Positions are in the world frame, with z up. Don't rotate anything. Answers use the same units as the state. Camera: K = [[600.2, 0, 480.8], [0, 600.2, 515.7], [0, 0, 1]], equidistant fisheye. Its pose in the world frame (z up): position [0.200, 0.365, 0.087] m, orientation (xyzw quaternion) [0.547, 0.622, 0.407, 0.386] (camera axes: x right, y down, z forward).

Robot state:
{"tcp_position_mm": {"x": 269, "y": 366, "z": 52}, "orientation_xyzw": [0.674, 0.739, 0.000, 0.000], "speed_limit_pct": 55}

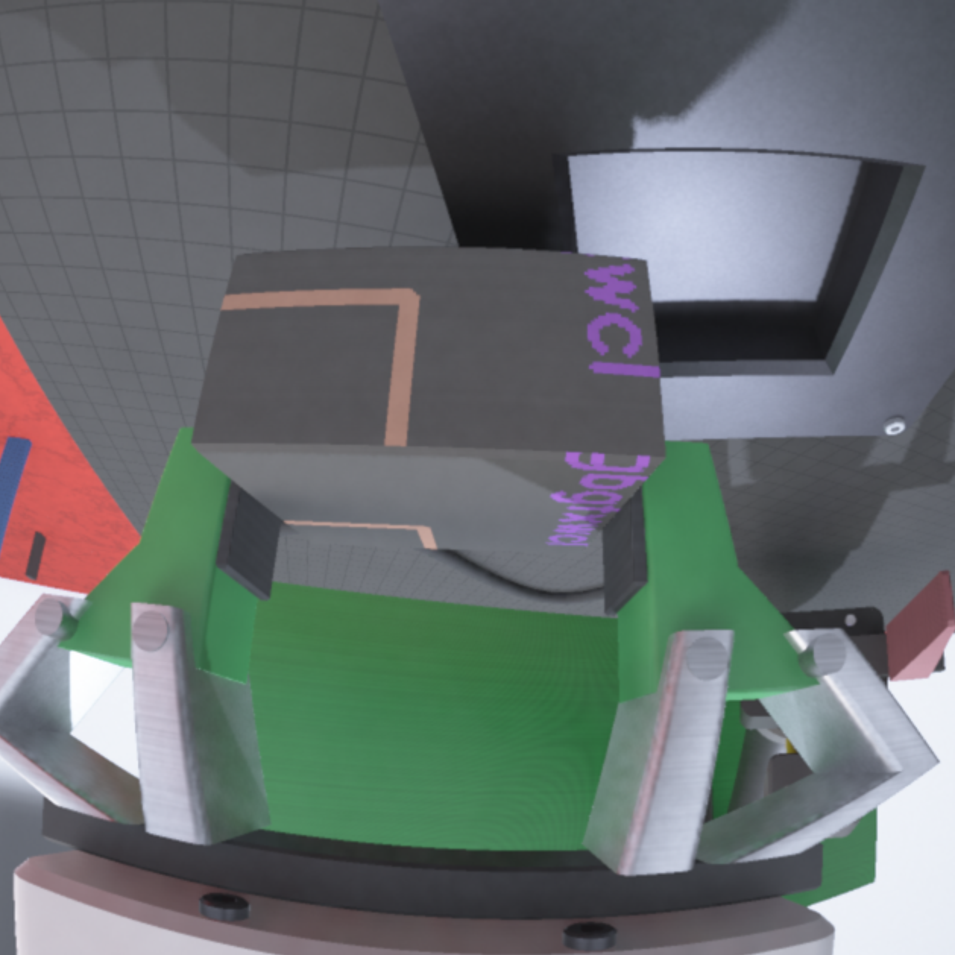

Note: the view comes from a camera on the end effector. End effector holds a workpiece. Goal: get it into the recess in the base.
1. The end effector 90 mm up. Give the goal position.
{"x": 269, "y": 366, "z": 142}

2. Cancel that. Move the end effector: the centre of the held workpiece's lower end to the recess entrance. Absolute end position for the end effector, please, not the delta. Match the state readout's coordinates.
{"x": 260, "y": 407, "z": 40}
